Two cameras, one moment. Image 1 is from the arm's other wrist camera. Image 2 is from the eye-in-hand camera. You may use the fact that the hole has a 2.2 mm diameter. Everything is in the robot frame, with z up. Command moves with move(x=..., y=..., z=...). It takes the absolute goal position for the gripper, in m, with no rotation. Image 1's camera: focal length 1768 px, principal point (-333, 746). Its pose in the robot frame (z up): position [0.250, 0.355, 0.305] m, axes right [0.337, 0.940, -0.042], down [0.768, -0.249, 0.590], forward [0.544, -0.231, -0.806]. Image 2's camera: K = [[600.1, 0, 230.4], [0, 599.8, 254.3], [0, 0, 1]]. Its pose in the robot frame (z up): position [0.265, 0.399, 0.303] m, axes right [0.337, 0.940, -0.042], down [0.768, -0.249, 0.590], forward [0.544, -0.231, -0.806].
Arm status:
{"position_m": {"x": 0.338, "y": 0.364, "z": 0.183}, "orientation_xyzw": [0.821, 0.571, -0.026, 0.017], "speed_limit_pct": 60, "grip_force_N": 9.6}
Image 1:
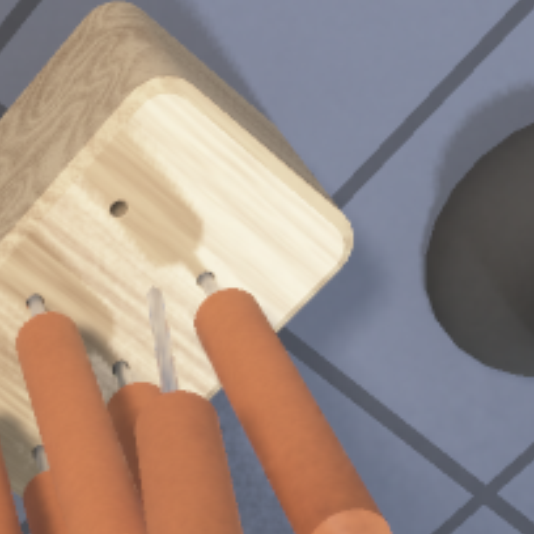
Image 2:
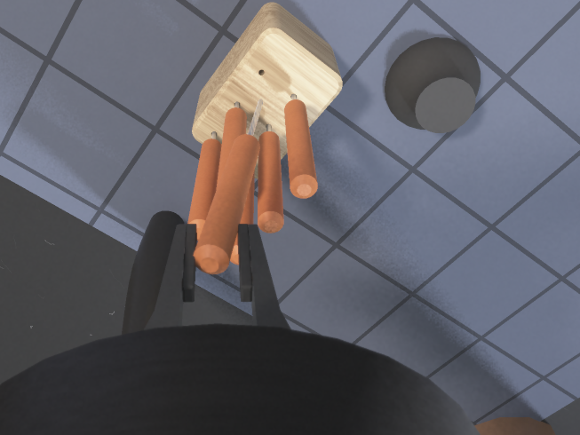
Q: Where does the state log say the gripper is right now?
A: {"x": 0.338, "y": 0.364, "z": 0.183}
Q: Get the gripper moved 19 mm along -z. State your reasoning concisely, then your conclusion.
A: Now at {"x": 0.338, "y": 0.364, "z": 0.183}
Move by {"x": 0.000, "y": 0.000, "z": -0.019}
x: 0.338 + 0.000 = 0.338
y: 0.364 + 0.000 = 0.364
z: 0.183 - 0.019 = 0.164
=> move(x=0.338, y=0.364, z=0.164)
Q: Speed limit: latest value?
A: 60%
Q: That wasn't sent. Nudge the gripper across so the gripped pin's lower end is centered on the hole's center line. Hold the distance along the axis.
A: move(x=0.337, y=0.364, z=0.183)
